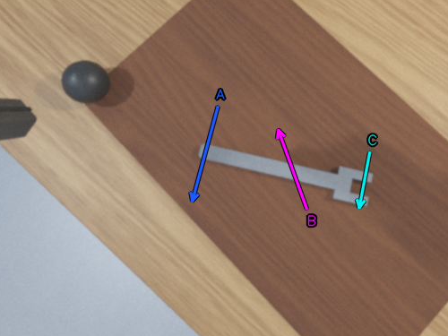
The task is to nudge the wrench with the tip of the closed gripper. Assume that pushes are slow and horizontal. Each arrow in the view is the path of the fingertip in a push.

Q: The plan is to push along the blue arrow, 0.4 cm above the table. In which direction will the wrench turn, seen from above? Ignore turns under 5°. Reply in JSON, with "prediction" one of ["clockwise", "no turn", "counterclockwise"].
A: {"prediction": "counterclockwise"}
